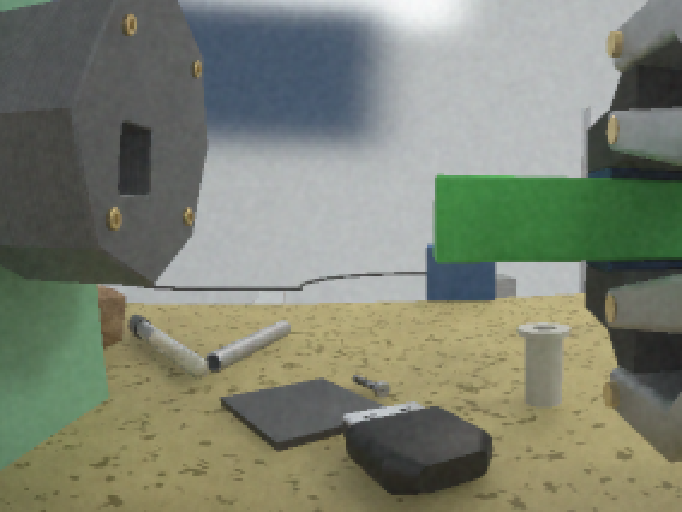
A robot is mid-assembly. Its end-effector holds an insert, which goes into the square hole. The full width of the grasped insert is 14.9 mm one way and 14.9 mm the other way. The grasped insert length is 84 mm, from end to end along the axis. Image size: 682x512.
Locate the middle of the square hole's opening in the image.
(136, 160)
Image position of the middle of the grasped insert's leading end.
(435, 218)
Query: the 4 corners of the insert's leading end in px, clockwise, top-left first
(437, 174), (436, 263), (433, 257), (434, 180)
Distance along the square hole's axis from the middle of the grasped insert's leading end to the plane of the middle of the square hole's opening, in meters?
0.0678 m
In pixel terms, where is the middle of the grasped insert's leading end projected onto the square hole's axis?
(434, 160)
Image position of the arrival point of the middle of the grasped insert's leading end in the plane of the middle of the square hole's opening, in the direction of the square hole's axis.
(102, 215)
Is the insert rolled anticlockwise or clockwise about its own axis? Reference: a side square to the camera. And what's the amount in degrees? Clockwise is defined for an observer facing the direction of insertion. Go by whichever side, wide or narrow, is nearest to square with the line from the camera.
0°
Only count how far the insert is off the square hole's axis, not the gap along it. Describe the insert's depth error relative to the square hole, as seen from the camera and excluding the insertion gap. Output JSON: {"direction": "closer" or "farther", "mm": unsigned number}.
{"direction": "closer", "mm": 15.0}
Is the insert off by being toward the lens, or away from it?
Toward the lens, 15.0 mm.
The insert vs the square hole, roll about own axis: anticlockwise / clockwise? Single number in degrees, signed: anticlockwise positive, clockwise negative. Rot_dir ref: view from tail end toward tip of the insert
-1
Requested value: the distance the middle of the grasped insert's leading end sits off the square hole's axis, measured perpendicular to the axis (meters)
0.0188 m
